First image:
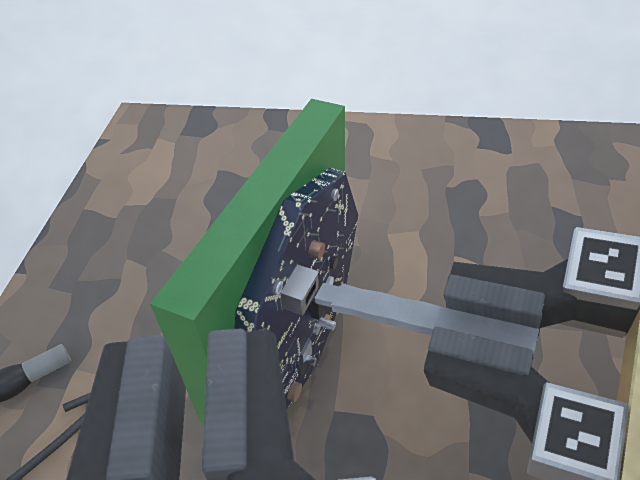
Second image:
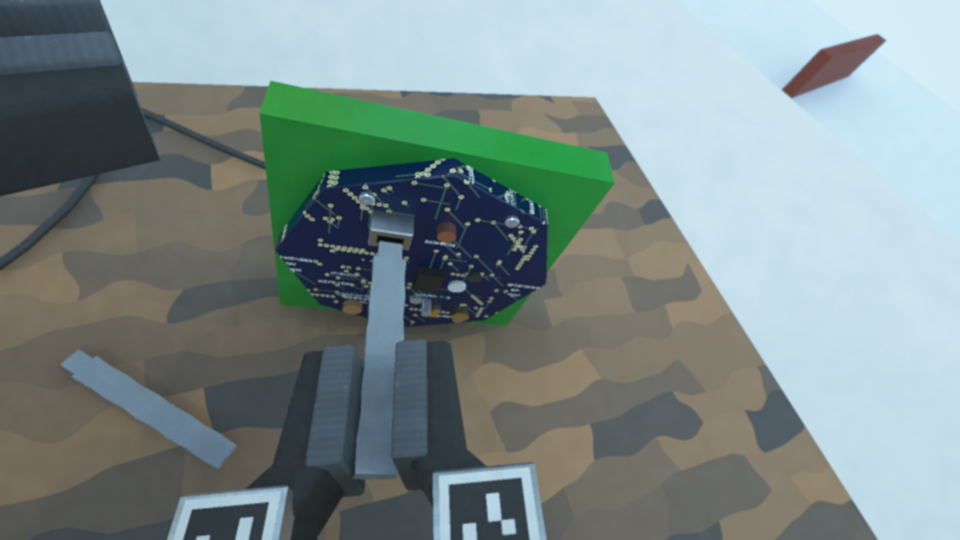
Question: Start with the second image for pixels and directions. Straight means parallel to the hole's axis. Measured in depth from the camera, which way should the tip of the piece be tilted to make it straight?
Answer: Toward the camera
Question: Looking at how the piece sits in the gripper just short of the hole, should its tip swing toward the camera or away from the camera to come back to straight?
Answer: Its tip should swing 8.3° toward the camera.
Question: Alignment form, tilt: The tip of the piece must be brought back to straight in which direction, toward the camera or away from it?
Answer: The tip must be brought back 8.3° toward the camera.
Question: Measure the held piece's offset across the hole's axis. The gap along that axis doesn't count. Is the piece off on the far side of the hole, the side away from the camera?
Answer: No
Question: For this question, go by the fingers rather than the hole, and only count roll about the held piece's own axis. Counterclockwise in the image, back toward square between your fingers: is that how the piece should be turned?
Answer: Yes
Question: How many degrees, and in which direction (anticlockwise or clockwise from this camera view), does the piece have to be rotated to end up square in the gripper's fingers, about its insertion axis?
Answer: 18.4°, anticlockwise
